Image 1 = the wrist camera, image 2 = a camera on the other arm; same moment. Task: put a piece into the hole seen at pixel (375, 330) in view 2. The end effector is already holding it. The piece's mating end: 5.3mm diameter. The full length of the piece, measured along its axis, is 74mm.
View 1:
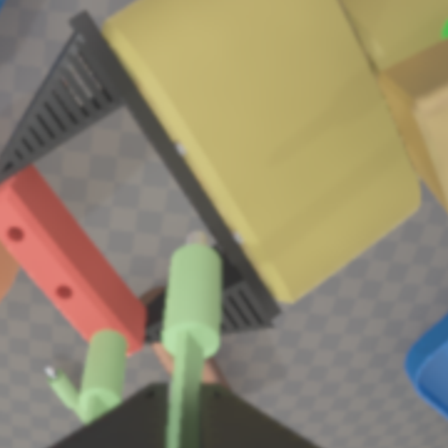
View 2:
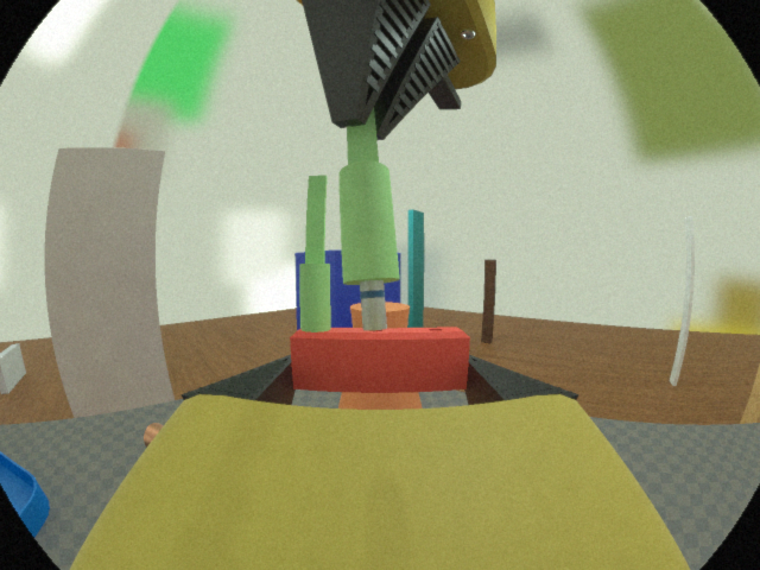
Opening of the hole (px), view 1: (64, 292)
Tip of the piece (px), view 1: (197, 238)
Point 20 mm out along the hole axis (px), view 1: (52, 334)
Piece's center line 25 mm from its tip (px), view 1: (193, 303)
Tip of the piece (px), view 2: (375, 329)
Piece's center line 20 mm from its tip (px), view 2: (368, 239)
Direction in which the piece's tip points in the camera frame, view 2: [0.07, 0.99, -0.09]
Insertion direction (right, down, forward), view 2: [0.00, 1.00, 0.02]
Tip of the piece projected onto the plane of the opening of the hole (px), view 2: (375, 370)
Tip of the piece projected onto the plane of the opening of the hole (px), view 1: (196, 221)

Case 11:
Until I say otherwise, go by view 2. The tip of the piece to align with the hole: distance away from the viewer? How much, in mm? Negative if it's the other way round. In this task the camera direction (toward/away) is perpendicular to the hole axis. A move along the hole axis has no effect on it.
+48

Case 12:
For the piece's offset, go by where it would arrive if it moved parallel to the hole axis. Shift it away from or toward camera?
Away

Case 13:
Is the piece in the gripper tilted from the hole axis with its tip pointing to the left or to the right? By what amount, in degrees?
4 degrees right

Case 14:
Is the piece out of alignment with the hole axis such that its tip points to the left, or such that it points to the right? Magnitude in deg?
4 degrees right

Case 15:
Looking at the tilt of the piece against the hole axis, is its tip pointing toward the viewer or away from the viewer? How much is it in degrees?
7 degrees toward

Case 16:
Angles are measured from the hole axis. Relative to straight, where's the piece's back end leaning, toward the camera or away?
It's leaning away from the camera.
